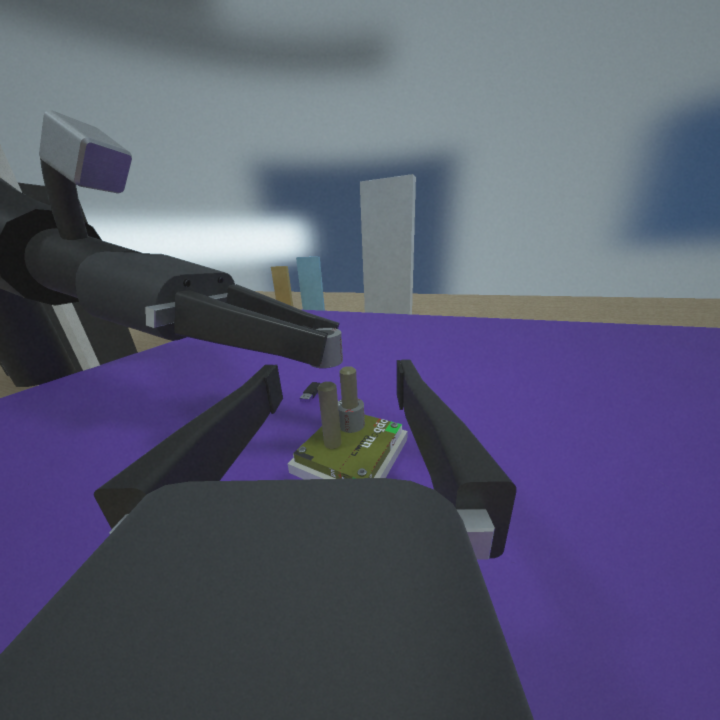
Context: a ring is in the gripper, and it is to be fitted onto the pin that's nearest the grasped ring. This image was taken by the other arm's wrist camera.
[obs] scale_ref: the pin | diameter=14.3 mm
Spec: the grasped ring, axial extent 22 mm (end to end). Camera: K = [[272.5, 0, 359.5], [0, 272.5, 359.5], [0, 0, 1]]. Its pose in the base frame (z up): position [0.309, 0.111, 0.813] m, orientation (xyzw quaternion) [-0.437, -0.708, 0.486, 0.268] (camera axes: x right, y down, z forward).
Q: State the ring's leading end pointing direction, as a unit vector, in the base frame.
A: [0.01, -0.01, -1.00]

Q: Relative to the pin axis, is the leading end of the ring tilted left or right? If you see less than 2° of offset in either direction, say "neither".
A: neither

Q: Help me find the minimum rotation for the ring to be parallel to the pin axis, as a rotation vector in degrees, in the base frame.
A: [0, 0, 0]

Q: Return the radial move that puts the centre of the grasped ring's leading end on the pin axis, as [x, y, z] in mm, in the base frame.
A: [0.4, -1.2, 0.0]

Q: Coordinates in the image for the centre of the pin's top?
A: x=326, y=384

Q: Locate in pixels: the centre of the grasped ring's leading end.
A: x=326, y=361

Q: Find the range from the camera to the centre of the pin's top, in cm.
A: 20.7 cm

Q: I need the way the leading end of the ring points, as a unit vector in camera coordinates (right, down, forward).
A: [0.04, 0.92, 0.38]

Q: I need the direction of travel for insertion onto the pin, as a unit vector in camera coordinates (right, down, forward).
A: [0.05, 0.92, 0.38]

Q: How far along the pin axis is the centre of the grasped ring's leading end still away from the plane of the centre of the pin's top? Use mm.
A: 19 mm

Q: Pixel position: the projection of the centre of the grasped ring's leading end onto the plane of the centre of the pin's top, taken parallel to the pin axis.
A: x=328, y=384
